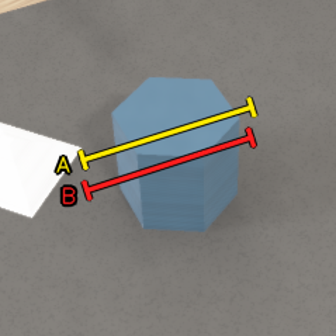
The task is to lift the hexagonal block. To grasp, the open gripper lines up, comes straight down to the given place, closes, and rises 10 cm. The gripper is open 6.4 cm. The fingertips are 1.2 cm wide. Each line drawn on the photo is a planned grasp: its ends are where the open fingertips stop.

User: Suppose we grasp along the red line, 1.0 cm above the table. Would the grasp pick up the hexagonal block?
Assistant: Yes.
